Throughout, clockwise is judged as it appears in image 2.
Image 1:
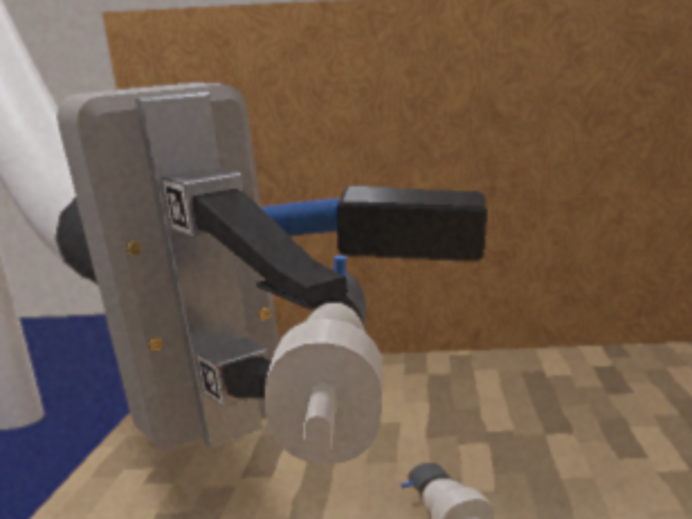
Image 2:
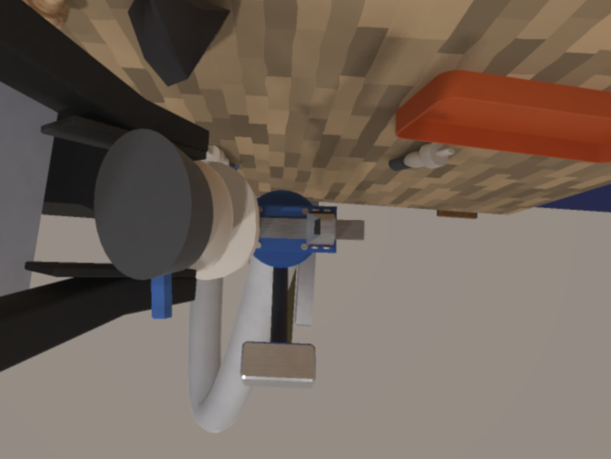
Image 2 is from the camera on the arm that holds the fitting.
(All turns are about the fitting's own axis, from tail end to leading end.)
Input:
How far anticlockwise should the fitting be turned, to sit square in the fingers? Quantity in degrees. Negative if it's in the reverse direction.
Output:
-6
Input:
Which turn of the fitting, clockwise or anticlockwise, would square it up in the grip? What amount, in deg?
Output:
Clockwise, 6°
